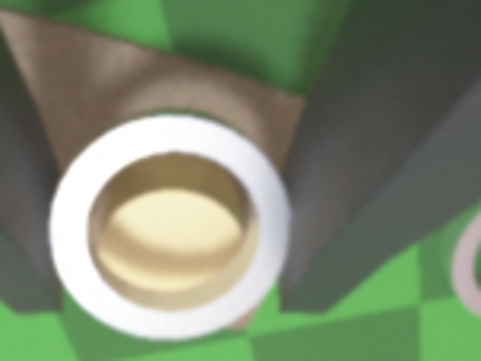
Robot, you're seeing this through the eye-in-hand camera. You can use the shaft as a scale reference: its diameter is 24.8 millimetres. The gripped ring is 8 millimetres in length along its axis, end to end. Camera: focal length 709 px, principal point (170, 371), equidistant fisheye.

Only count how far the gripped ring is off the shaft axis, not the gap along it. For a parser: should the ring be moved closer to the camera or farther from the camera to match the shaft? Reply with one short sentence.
It should be moved farther from the camera.
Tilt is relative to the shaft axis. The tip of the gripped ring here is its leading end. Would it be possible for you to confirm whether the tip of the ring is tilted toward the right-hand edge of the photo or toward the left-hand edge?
It is tilted toward the left-hand edge.
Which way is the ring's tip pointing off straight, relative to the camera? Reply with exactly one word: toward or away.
away
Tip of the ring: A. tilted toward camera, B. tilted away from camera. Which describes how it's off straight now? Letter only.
B
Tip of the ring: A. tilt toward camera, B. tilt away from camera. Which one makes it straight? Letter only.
A
